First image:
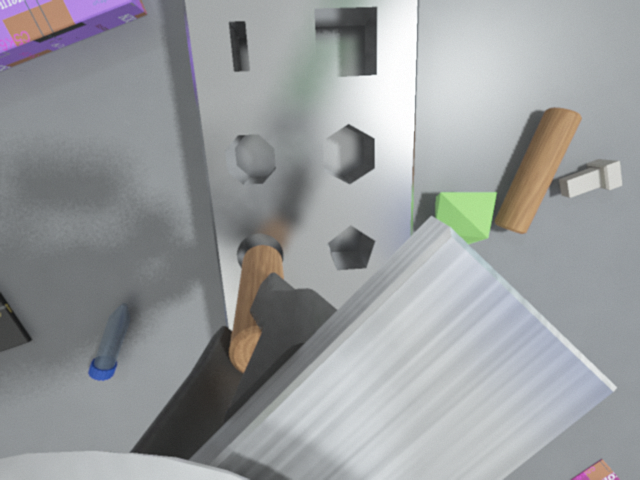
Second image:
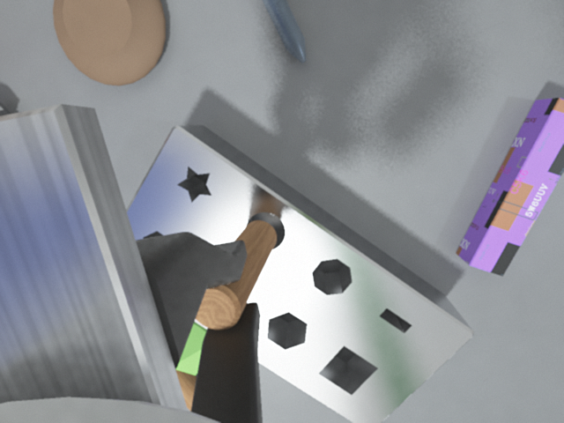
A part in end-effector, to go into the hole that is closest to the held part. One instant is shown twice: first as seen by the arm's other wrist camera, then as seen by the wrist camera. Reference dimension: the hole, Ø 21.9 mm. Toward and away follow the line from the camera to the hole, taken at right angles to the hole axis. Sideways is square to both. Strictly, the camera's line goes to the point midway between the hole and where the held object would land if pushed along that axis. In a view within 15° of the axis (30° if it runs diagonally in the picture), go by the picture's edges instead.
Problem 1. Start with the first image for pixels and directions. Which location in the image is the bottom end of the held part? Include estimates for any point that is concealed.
(262, 262)
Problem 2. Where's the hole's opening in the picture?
(260, 256)
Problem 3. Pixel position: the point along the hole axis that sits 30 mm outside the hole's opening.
(253, 281)
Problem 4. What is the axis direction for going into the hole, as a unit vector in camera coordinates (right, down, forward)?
[-0.07, -0.29, 0.95]
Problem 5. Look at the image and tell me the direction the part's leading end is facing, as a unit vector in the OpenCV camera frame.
[-0.14, -0.34, 0.93]
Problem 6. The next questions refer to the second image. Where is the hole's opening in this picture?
(265, 231)
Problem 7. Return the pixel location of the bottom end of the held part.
(260, 235)
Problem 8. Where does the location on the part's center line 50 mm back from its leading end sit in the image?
(229, 283)
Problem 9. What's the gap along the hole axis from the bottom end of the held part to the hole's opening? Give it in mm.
5.2 mm
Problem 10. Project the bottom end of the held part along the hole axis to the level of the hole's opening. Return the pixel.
(261, 232)
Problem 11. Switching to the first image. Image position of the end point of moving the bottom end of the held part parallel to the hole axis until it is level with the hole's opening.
(263, 258)
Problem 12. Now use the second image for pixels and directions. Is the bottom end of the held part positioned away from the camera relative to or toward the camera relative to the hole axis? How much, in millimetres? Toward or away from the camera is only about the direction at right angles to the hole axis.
away, 1.0 mm
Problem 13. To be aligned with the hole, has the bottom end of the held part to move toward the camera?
yes
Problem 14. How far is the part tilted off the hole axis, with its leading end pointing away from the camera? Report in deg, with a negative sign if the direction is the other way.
-3.1
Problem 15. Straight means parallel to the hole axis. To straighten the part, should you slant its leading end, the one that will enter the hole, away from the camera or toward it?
away
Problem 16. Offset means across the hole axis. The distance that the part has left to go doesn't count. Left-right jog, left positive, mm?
-1.6 mm
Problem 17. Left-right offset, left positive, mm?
1.6 mm
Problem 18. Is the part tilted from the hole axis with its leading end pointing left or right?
right
